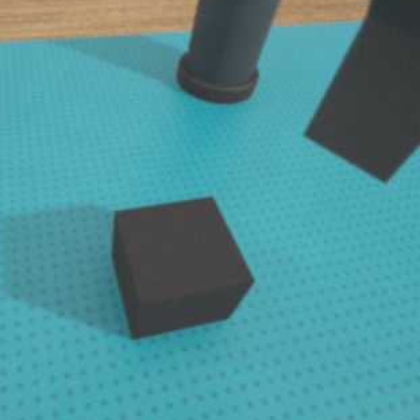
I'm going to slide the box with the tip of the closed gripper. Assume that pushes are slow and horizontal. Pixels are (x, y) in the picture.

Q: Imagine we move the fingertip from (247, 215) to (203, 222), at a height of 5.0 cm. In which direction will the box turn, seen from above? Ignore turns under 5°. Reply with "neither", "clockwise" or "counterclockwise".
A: counterclockwise

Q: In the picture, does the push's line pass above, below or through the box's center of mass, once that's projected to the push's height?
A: Above it

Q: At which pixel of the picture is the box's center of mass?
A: (173, 266)
